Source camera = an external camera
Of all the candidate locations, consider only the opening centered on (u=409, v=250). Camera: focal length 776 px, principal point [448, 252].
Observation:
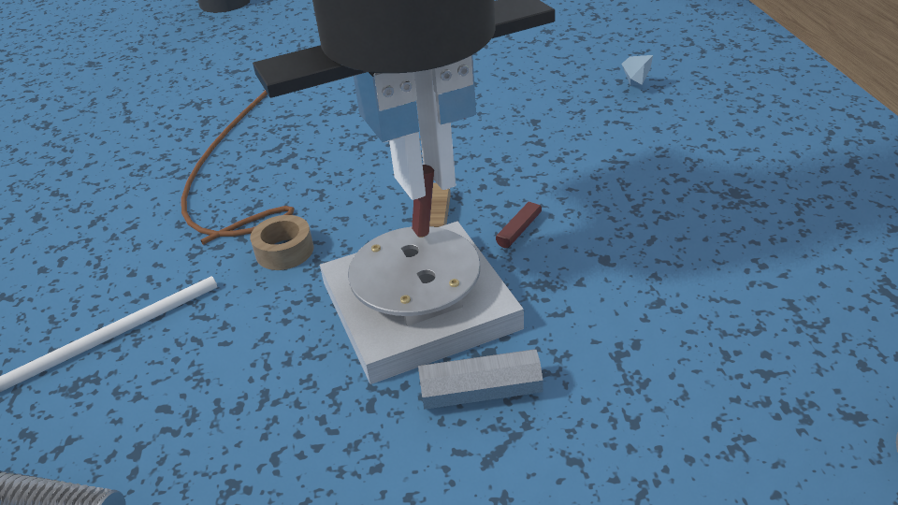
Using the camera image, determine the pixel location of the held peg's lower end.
[419, 232]
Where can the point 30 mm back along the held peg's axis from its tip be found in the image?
[423, 179]
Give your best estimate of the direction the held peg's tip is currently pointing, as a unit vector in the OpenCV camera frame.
[-0.08, 0.82, 0.57]
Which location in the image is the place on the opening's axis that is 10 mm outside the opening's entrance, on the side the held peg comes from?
[406, 234]
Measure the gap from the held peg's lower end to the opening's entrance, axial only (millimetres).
5 mm
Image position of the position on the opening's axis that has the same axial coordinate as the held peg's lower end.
[407, 242]
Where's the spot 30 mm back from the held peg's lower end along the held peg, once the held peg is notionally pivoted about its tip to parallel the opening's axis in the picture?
[413, 181]
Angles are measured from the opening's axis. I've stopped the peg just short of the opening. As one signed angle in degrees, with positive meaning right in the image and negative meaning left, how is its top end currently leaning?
10°
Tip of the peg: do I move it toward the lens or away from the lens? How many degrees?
Away from the lens, 3°
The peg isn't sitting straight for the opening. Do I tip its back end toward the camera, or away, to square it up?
Toward
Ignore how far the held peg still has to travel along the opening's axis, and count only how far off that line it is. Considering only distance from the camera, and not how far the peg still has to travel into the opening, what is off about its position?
It is too far from the camera
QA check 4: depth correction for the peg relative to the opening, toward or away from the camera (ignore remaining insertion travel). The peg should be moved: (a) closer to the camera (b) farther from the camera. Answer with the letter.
a
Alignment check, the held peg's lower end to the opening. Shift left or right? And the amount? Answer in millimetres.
left, 6 mm
